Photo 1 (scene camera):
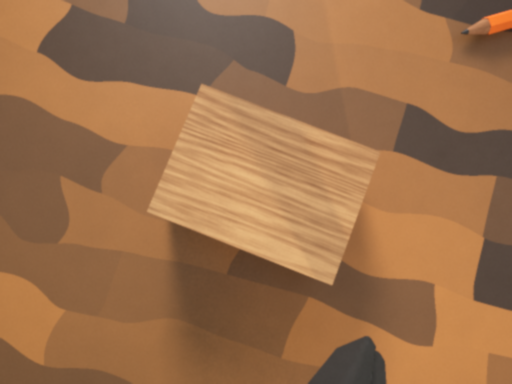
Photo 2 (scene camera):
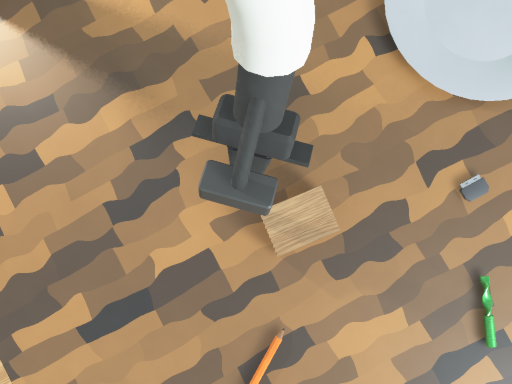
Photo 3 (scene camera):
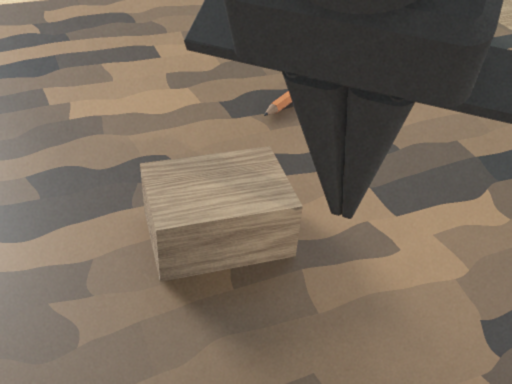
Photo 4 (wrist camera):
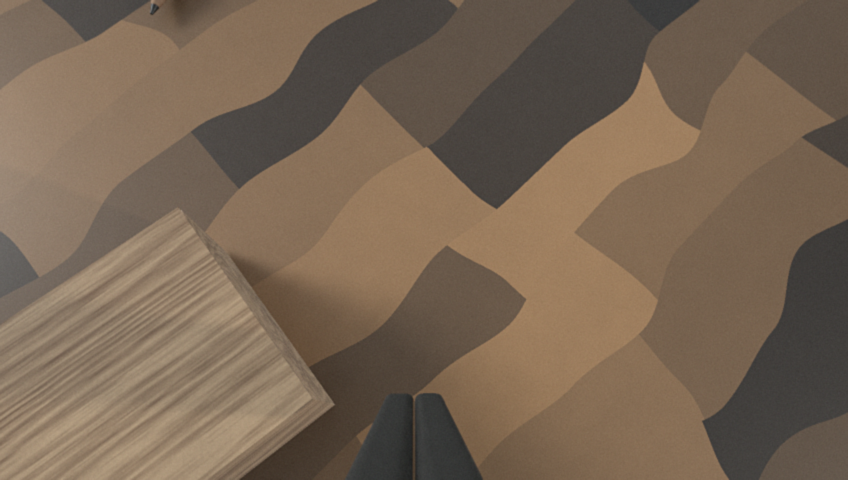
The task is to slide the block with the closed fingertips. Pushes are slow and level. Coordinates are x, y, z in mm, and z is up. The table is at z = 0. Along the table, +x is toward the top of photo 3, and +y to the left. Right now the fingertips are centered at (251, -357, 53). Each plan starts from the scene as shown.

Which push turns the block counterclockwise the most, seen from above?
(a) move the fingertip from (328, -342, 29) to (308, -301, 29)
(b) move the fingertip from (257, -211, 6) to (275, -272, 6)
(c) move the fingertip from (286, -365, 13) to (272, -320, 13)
(a)

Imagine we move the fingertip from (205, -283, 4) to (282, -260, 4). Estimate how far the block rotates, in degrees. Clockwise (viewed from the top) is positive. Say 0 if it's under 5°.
42

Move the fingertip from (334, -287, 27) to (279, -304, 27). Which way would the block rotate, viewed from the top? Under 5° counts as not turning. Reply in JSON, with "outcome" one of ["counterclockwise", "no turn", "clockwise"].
{"outcome": "clockwise"}

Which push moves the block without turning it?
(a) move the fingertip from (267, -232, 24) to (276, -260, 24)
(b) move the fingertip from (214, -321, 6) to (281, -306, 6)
(a)

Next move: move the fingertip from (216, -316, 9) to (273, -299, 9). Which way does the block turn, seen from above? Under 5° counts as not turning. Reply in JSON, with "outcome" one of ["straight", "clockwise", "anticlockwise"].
{"outcome": "anticlockwise"}

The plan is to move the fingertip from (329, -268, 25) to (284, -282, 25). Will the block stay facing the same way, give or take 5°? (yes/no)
no
